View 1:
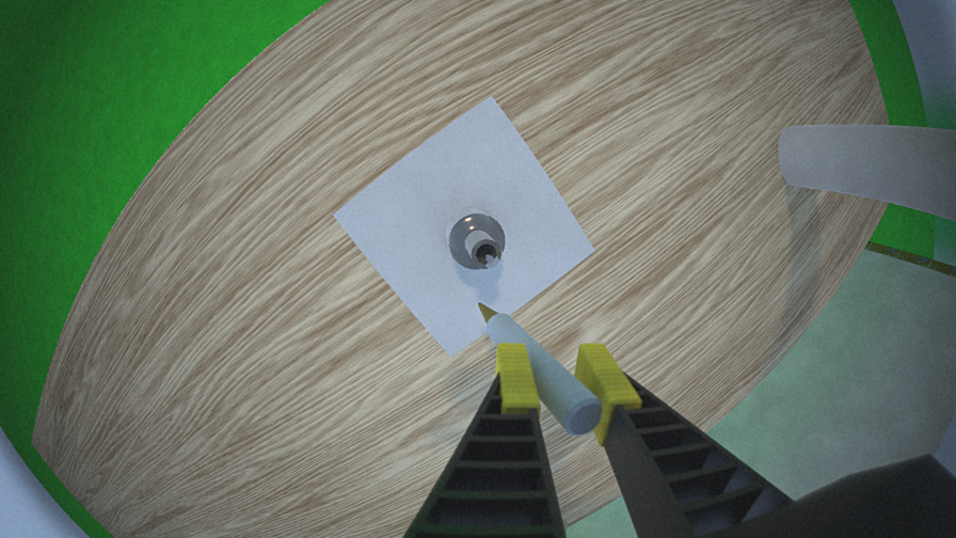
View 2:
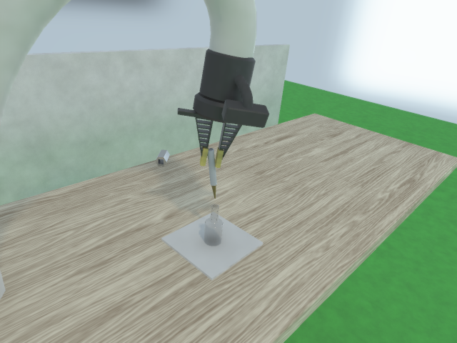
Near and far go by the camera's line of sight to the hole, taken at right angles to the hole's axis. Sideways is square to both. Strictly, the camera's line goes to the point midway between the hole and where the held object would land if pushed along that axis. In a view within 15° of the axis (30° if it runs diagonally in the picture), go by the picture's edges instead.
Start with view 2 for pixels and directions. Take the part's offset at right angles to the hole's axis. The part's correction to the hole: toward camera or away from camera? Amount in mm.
Toward camera, 23.2 mm.
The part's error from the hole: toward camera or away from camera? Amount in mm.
Away from camera, 23.2 mm.
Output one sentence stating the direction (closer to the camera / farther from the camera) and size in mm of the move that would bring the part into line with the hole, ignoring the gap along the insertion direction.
Move it 23.2 mm closer to the camera.
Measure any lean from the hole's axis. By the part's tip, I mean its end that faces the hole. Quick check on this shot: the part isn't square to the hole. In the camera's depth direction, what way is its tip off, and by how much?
Away from the camera, 3°
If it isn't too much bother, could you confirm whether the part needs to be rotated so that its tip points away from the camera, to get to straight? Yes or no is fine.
No
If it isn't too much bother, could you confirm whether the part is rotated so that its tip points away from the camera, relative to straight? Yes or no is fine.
Yes
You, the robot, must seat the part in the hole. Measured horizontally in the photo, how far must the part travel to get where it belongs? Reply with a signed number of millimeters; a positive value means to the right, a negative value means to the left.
+1.2 mm
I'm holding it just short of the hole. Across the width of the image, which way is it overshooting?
To the left.
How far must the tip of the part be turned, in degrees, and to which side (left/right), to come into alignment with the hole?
8 degrees, left
